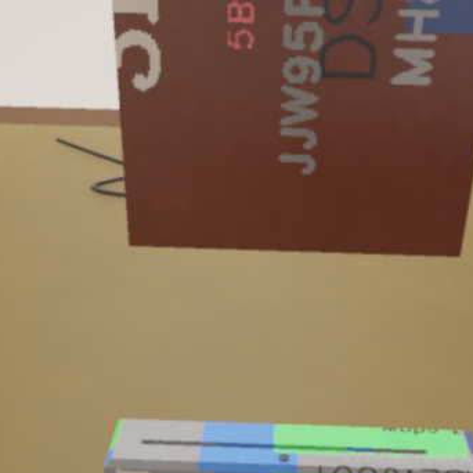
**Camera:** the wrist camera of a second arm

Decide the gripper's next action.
It's lined up and straight, so guide it straight in.
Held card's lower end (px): [294, 251]
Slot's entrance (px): [283, 446]
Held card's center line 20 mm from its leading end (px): [300, 126]
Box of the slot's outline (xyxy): [144, 439, 423, 454]
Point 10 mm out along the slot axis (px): [286, 403]
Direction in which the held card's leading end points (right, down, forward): [-0.02, 0.86, 0.52]
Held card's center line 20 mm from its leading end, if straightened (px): [300, 126]
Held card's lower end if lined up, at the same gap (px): [293, 251]
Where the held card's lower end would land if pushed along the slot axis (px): [283, 446]
